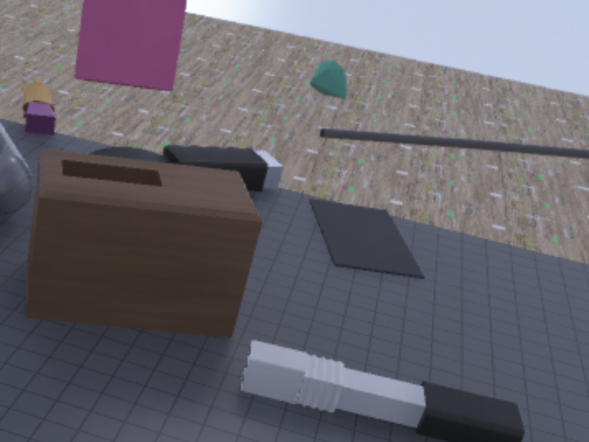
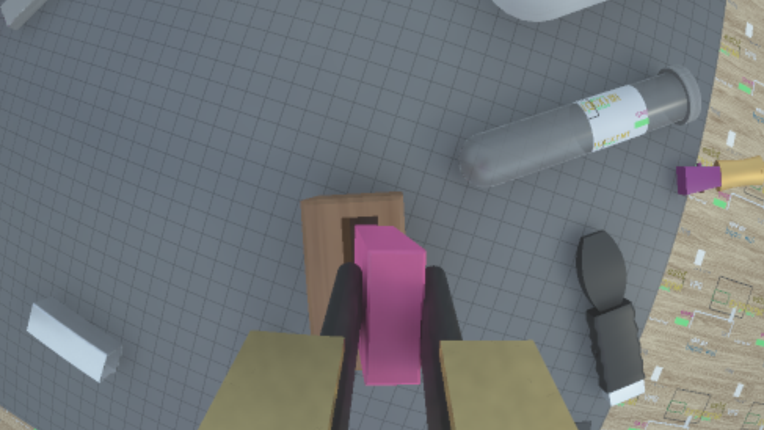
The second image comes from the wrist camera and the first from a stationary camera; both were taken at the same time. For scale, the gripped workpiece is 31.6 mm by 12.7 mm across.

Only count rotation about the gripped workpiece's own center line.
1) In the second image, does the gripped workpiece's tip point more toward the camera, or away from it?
away
